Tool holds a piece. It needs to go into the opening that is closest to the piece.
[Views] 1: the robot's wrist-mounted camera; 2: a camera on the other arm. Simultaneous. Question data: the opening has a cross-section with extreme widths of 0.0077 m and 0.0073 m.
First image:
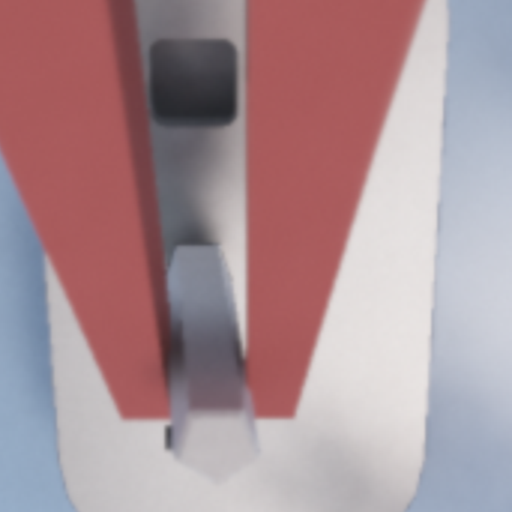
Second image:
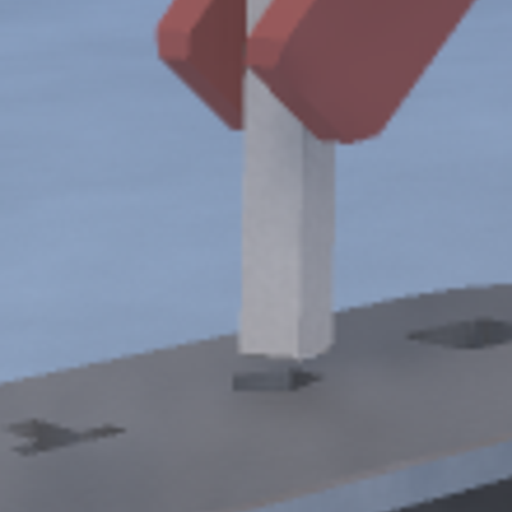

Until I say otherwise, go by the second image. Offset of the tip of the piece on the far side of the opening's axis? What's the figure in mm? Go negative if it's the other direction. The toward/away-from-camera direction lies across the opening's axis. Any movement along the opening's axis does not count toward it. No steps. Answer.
0.4
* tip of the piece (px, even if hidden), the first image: [198, 271]
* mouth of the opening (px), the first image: [197, 270]
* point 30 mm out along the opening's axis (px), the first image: [191, 391]
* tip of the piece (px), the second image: [281, 352]
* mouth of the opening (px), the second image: [274, 380]
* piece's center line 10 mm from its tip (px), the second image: [283, 223]
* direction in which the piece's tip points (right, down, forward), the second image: [-0.03, 0.99, 0.16]
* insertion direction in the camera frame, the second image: [0.05, 0.99, 0.16]
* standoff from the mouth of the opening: 2.1 mm
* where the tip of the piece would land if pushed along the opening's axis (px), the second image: [282, 378]
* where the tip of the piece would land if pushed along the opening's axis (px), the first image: [198, 264]

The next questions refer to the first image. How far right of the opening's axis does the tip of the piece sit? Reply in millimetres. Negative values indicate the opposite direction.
0.0

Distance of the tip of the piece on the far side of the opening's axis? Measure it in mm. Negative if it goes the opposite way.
-0.7

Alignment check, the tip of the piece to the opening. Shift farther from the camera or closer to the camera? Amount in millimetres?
0.7 mm farther
